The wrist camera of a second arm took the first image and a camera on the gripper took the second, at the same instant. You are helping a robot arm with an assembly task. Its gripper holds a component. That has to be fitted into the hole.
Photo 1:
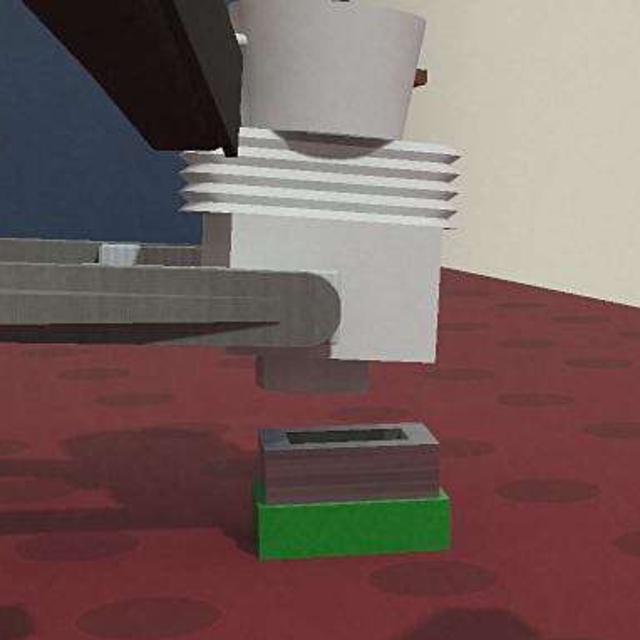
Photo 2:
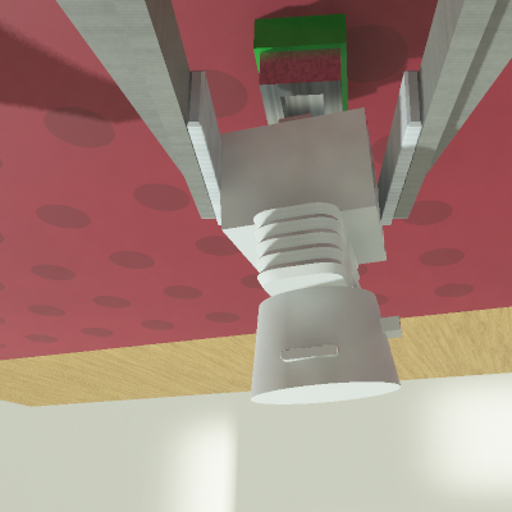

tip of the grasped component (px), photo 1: (310, 390)
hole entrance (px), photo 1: (346, 435)
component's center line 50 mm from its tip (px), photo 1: (327, 44)
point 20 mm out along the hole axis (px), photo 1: (344, 302)
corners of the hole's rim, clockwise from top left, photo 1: (285, 432), (401, 428), (409, 439), (289, 444)
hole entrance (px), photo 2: (305, 121)
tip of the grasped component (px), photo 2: (302, 135)
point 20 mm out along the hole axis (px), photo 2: (304, 201)
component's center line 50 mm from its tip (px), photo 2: (323, 371)
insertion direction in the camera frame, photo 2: [0.00, -0.95, 0.32]
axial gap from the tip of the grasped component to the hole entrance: 7.1 mm
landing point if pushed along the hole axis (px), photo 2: (302, 106)
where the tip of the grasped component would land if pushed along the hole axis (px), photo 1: (312, 437)
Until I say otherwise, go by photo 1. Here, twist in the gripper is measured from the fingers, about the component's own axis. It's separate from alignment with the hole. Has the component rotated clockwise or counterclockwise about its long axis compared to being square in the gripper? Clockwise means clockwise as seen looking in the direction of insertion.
counterclockwise
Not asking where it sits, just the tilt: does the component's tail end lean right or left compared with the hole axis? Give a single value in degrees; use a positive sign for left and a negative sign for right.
-4
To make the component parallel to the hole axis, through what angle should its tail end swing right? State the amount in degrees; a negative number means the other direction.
-4
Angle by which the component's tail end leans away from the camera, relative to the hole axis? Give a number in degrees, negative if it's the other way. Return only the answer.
+5
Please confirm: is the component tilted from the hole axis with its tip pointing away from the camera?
no
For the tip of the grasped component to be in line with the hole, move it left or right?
right
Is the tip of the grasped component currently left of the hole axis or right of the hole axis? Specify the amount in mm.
left, 5.1 mm
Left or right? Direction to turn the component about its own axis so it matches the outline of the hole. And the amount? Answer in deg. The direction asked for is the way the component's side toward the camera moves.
left, 6 deg
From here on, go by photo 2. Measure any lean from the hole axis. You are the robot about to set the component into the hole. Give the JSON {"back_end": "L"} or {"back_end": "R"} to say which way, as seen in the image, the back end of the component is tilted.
{"back_end": "R"}
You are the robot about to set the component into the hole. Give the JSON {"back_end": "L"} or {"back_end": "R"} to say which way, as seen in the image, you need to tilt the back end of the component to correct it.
{"back_end": "L"}
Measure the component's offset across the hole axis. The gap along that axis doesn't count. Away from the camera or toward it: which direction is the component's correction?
Away from the camera.
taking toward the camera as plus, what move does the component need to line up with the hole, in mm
-5.1 mm
